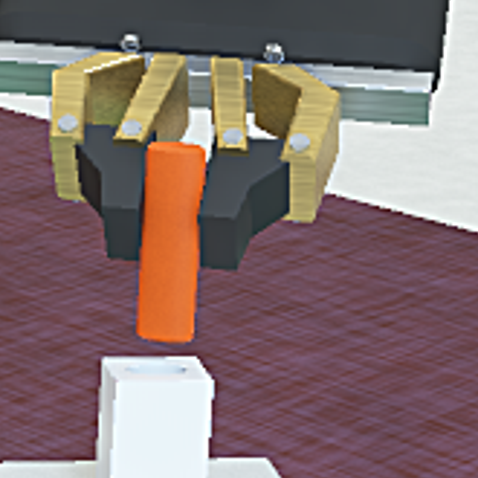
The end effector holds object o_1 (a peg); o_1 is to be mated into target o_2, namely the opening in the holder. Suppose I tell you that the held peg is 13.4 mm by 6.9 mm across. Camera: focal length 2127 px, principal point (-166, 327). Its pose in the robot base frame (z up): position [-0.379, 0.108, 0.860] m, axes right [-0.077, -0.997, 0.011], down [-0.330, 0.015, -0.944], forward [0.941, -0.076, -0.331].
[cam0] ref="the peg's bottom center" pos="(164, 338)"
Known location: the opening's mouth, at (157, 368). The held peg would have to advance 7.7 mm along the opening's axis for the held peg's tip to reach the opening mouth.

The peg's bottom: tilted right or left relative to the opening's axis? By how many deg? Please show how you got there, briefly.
Bottom at (164, 338)
30 mm back along its center line: (172, 216)
If it were straight, that would be at (172, 216)
The difference has a component of 0.0 px right
At about 4.4 px/mm, that's 0.0 / 4.4 = 0.0 mm
Its rear end leans asin(0.0 / 30) = 0° that way
Answer: 0 degrees
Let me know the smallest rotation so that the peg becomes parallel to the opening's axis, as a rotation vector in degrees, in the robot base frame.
[0, 0, 0]
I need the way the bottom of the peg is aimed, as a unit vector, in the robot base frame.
[0.00, 0.00, -1.00]
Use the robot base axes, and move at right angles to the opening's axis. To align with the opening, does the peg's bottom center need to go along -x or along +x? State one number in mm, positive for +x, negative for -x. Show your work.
Move right ≈ -1.2 mm, along [-0.24, -0.97, 0.00]
Move to the far side ≈ 0.3 mm, along [0.97, -0.24, 0.00]
x: -1.2 × -0.24 + 0.3 × 0.97 = 0.6 mm
Answer: 0.6
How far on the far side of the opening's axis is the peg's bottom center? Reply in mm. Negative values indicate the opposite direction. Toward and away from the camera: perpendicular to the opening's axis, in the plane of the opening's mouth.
-0.3
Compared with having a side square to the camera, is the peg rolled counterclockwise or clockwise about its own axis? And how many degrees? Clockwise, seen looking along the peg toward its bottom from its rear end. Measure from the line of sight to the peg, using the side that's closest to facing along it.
8 degrees clockwise
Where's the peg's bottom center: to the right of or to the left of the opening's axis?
Right
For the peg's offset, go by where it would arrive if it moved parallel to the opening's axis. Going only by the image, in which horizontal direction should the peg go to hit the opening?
Leftward
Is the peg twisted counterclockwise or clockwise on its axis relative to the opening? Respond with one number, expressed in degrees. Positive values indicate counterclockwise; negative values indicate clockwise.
-22
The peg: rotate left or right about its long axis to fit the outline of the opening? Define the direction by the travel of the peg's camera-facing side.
Right
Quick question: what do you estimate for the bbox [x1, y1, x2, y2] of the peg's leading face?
[139, 334, 188, 343]
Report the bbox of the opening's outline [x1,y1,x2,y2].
[127, 363, 186, 374]
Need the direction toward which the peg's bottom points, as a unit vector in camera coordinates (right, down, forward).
[-0.01, 0.94, 0.33]
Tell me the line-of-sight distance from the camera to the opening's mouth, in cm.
50.8 cm
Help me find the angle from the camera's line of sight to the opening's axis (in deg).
70
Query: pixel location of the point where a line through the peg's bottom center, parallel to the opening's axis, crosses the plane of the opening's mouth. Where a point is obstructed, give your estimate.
(162, 369)
